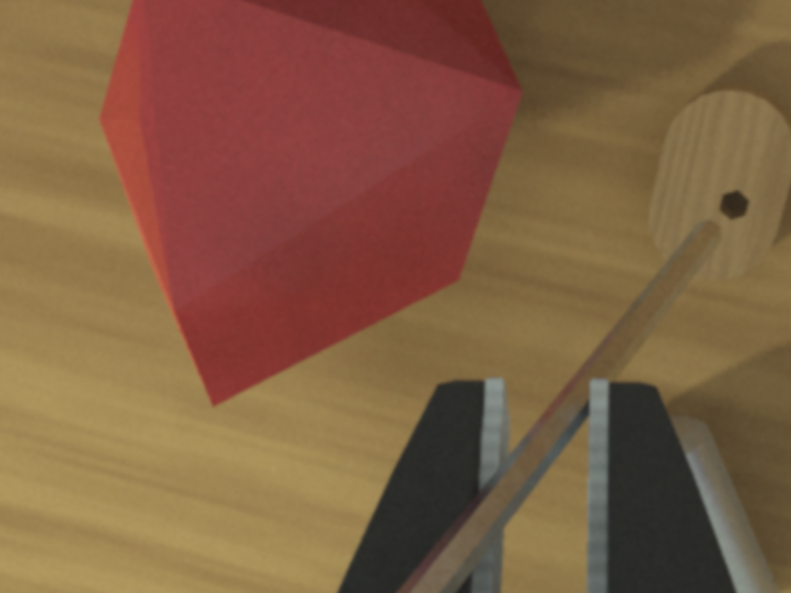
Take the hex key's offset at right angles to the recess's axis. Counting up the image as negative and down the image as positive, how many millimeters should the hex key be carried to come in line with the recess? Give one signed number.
+1.7 mm

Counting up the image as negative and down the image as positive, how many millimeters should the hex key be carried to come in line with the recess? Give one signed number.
+1.7 mm

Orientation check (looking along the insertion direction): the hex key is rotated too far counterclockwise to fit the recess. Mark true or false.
True

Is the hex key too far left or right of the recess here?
left

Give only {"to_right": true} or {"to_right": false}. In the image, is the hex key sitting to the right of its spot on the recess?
{"to_right": false}

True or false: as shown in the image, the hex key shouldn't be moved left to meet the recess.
True

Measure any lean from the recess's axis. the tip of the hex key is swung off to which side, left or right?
right

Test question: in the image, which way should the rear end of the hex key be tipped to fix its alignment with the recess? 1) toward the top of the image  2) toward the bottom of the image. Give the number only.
1

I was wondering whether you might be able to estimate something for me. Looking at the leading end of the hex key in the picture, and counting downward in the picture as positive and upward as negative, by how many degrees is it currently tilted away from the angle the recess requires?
-11°

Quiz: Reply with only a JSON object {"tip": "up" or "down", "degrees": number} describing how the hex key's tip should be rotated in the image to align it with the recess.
{"tip": "down", "degrees": 11}
